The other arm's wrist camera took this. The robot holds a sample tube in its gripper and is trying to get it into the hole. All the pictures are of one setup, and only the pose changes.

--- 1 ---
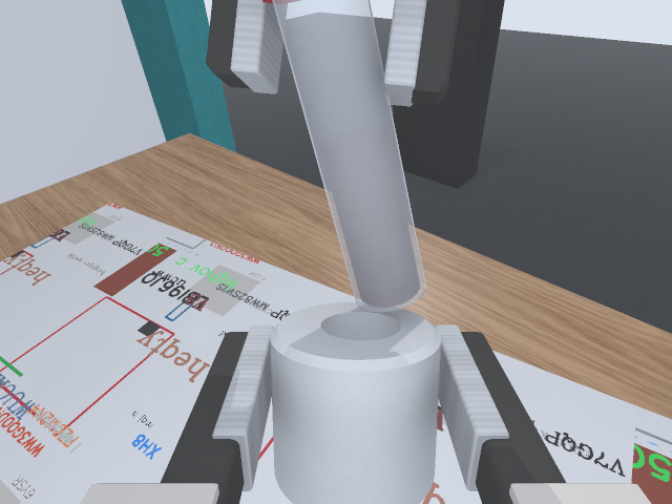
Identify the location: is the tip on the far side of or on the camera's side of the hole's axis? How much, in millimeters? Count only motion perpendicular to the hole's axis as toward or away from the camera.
13.3 mm to the far side
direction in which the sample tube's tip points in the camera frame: [0.25, 0.89, 0.39]

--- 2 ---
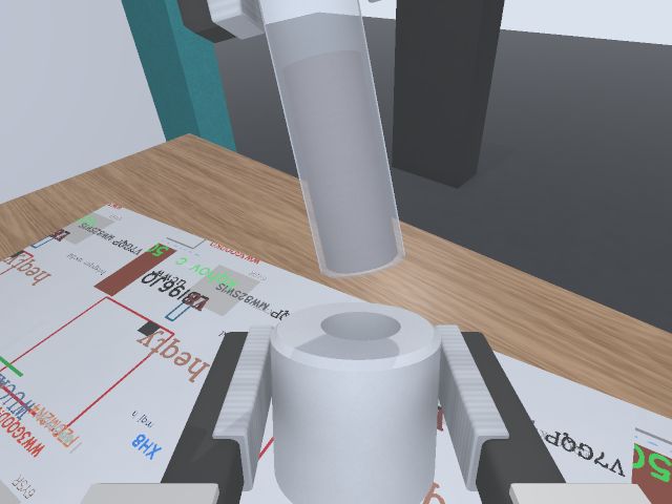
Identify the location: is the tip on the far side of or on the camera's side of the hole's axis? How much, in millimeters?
8.2 mm to the camera's side
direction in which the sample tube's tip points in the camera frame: [0.21, 0.95, 0.22]

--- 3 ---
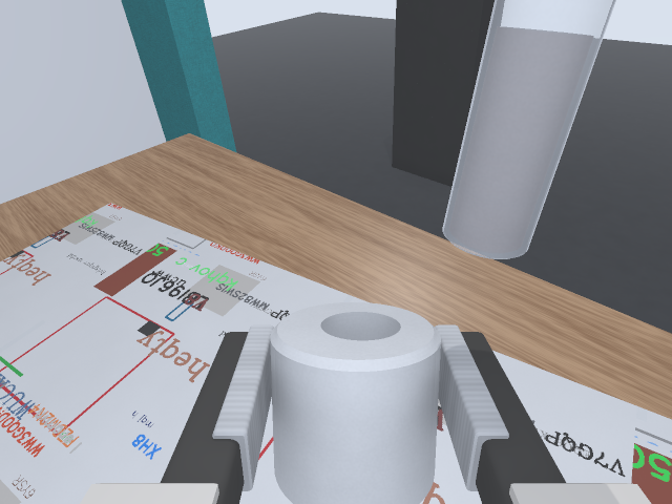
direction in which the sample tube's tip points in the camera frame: [-0.08, 0.86, 0.50]

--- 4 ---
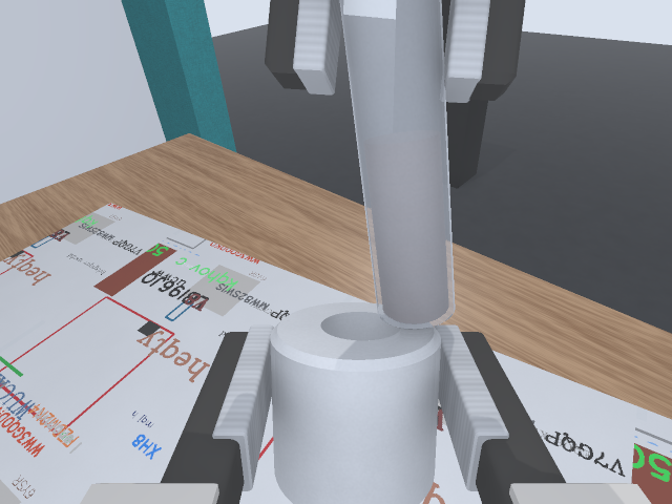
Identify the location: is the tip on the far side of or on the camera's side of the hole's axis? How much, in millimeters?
5.1 mm to the far side
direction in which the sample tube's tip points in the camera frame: [0.14, 0.92, 0.37]

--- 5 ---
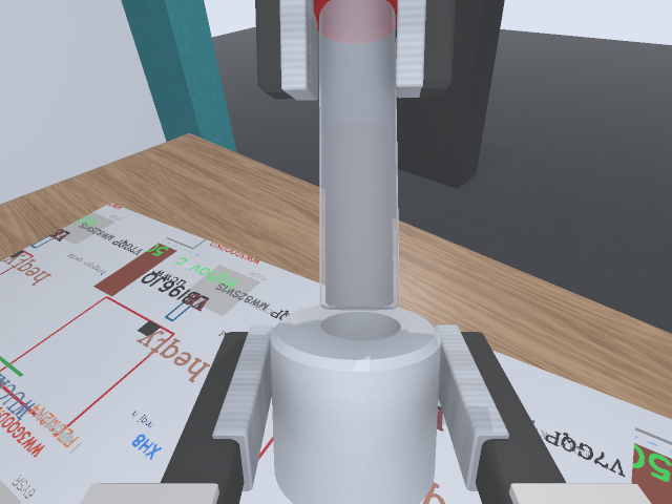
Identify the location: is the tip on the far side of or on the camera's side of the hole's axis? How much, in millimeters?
2.5 mm to the camera's side
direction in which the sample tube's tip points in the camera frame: [0.00, 1.00, -0.08]

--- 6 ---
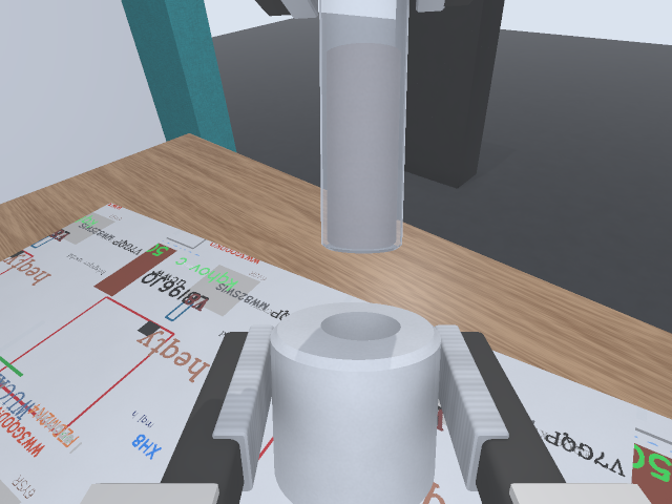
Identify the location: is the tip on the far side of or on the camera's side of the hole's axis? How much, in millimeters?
0.0 mm
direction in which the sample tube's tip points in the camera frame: [0.00, 0.98, 0.19]
